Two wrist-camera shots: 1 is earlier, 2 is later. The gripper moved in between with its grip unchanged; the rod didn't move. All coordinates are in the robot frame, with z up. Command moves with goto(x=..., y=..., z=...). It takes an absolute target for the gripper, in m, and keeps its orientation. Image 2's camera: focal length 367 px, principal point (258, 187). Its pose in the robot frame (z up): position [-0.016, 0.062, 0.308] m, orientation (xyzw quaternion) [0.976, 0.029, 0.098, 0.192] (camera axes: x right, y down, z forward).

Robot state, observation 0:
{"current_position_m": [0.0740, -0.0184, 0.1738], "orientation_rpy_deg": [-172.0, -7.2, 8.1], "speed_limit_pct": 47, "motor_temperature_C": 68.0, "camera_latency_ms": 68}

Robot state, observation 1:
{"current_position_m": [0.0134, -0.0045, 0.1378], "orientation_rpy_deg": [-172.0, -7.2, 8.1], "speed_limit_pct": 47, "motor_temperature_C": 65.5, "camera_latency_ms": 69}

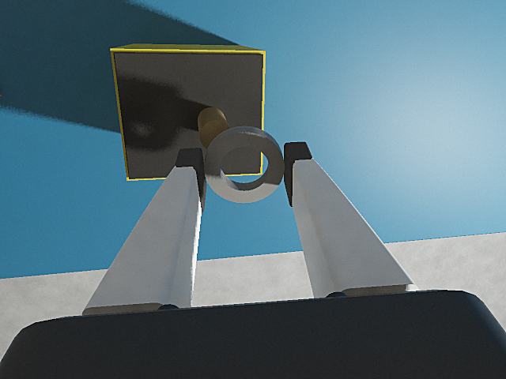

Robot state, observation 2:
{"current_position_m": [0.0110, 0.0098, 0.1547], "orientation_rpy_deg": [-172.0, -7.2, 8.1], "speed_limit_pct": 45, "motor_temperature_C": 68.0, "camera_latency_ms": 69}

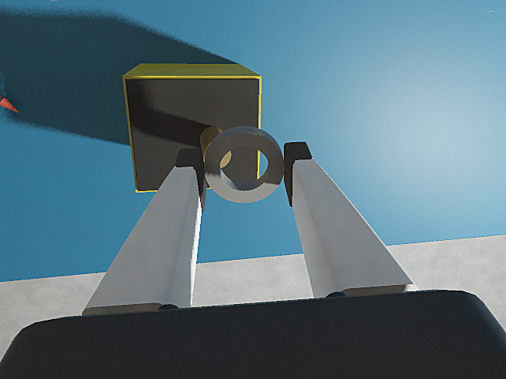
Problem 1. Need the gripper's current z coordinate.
0.1547

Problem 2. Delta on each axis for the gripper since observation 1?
[-0.0024, 0.0143, 0.0169]

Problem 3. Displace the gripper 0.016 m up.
goto(x=0.0110, y=0.0098, z=0.1707)

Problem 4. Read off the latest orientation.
[-172.0, -7.2, 8.1]
